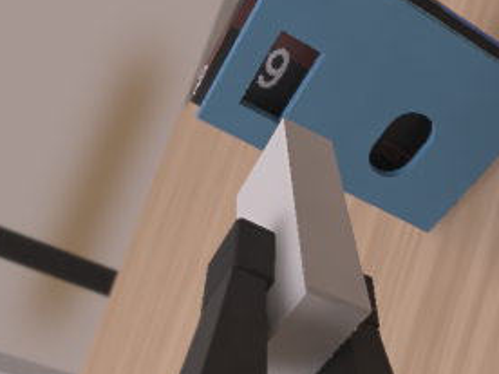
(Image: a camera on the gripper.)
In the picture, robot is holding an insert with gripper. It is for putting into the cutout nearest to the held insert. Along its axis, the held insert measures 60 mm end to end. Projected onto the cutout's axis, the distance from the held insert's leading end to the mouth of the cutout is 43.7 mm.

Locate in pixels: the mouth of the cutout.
[281, 79]

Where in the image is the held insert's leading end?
[282, 167]

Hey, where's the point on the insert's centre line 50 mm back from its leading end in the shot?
[297, 306]

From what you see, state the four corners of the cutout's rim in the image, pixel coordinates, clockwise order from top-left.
[282, 30], [324, 54], [279, 124], [239, 103]

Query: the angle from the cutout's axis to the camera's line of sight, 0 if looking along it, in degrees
24 degrees

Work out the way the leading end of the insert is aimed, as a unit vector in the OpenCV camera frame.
[-0.04, -0.66, 0.75]

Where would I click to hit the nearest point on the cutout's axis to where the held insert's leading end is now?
[292, 156]

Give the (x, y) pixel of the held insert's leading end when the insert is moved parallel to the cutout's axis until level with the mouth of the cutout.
[273, 89]

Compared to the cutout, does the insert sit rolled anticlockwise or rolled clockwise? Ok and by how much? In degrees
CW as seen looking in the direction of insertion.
anticlockwise, 2 degrees

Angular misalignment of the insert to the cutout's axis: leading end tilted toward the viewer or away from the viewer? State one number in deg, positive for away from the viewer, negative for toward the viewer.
1

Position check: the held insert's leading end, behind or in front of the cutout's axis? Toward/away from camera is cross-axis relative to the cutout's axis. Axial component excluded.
behind

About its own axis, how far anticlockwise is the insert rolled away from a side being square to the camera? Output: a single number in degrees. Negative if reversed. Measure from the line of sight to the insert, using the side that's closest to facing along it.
-35
